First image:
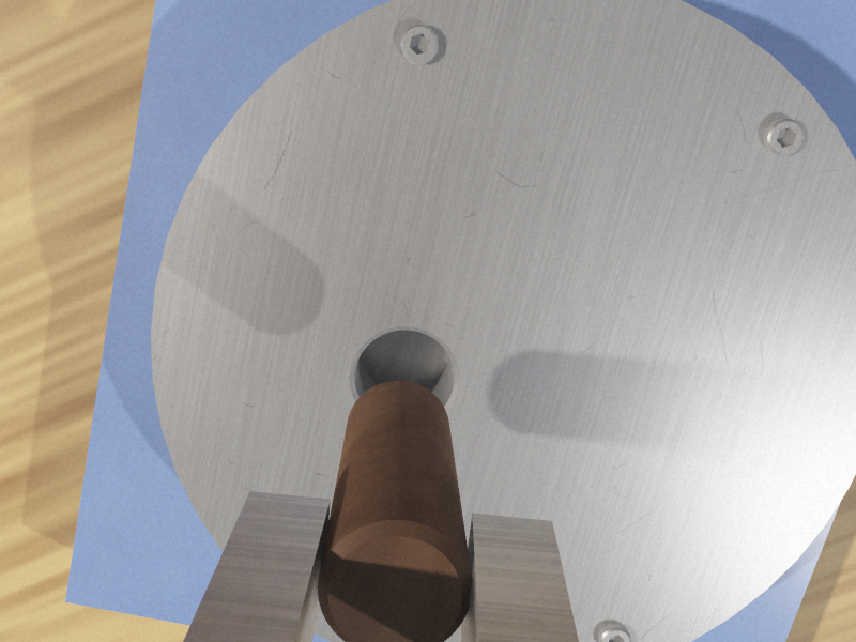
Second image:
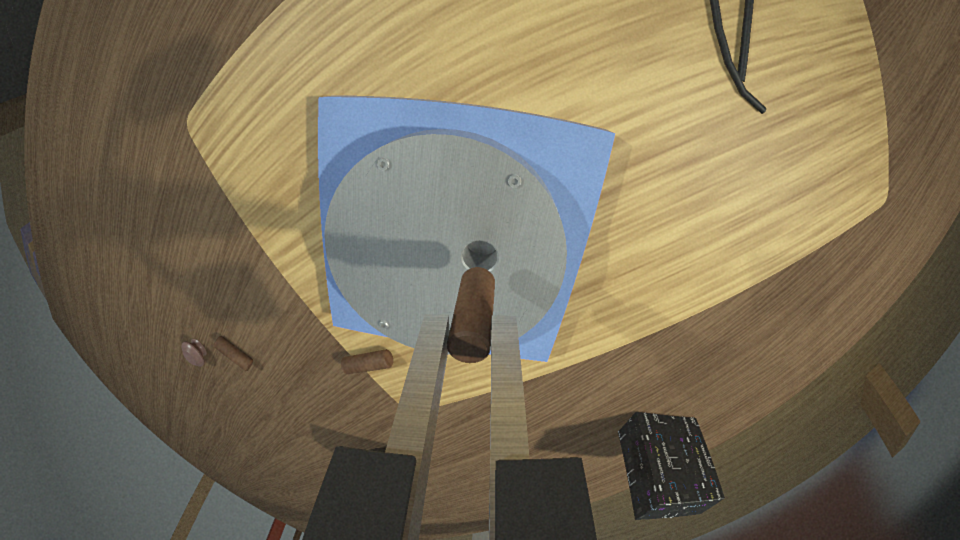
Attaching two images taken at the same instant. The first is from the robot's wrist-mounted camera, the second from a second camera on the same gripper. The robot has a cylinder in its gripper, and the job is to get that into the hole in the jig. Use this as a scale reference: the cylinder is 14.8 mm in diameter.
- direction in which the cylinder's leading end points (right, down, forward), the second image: [0.07, -0.50, 0.86]
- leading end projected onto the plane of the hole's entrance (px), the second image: [481, 257]
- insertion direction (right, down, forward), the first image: [-0.03, -0.25, 0.97]
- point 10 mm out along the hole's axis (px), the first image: [404, 399]
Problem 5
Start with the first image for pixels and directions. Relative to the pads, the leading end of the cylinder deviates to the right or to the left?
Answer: left
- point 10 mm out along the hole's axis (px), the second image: [478, 267]
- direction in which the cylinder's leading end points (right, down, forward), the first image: [-0.03, -0.24, 0.97]
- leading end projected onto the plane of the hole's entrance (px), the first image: [398, 379]
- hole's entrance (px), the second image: [479, 257]
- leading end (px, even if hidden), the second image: [478, 280]
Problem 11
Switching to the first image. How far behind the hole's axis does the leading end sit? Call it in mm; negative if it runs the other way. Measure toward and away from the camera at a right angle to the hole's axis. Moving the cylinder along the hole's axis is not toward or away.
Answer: -0.1
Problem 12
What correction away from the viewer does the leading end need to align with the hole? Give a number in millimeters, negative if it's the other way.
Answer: 0.1
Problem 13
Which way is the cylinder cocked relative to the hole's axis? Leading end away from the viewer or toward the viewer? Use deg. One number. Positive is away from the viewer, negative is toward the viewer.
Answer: 0
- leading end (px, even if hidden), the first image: [398, 426]
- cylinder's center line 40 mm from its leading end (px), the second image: [469, 343]
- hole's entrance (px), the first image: [404, 379]
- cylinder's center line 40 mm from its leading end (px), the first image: [395, 576]
